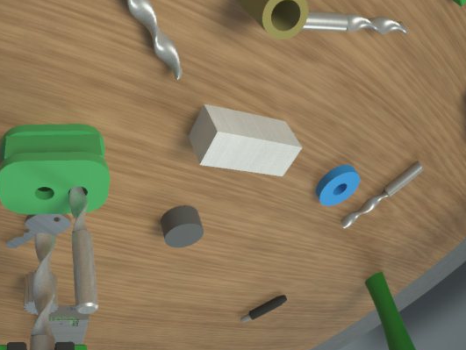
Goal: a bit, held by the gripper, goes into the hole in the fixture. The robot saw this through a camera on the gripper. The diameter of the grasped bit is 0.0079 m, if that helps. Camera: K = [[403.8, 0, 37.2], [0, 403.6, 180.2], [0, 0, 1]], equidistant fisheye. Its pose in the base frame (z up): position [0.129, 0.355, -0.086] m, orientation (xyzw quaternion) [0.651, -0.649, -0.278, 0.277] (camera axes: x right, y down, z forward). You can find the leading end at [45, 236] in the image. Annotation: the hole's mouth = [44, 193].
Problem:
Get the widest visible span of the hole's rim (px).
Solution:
19 px
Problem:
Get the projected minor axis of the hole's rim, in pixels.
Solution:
13 px
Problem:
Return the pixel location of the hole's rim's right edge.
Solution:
[54, 193]
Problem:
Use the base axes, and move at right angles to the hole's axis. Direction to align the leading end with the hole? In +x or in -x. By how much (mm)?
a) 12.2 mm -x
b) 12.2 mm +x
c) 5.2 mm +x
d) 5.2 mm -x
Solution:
d
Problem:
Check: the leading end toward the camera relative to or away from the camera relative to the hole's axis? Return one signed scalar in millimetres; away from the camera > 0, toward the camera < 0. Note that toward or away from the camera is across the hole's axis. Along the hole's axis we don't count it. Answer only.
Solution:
-5.2
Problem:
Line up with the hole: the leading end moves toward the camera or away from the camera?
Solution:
Away
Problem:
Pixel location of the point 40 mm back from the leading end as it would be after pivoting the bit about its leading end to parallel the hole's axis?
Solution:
[46, 338]
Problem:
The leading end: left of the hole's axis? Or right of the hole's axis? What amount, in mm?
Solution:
Right, 0.2 mm
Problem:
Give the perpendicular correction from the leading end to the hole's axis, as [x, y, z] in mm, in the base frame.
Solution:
[-5.2, 0.1, 0.0]
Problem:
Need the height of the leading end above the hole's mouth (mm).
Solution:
25.8 mm
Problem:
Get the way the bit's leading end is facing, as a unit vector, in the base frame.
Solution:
[0.02, -0.03, -1.00]
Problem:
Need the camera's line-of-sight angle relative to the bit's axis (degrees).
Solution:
55 deg
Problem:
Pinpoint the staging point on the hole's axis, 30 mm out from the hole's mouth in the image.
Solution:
[45, 253]
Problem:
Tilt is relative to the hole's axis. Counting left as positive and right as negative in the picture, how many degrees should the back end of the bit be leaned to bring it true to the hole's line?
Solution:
-2°
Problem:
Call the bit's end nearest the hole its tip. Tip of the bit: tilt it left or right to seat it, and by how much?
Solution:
Left by 2°
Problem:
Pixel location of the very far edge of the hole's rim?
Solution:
[44, 199]
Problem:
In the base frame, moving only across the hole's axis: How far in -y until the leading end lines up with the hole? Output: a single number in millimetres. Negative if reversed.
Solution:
-0.1
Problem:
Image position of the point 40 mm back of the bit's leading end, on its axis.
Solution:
[42, 338]
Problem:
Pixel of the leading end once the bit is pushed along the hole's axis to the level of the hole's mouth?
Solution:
[44, 185]
